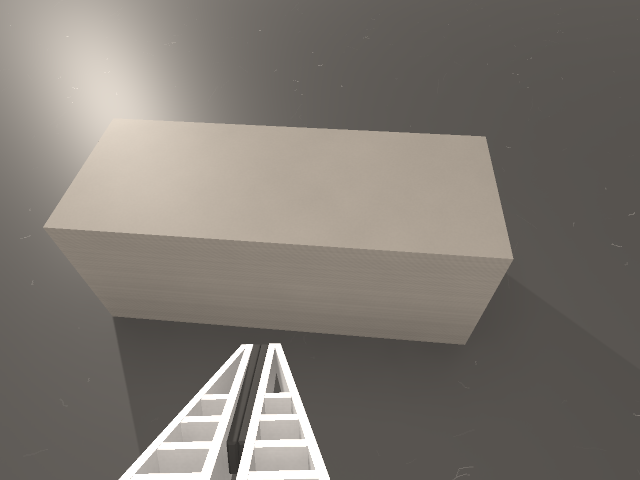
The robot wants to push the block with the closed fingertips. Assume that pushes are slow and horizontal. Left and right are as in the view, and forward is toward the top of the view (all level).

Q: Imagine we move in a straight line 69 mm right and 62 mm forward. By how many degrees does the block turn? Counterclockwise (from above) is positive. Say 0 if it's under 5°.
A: 18

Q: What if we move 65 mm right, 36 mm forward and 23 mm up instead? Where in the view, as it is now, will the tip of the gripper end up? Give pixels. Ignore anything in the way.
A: (467, 216)

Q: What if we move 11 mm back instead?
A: (258, 390)
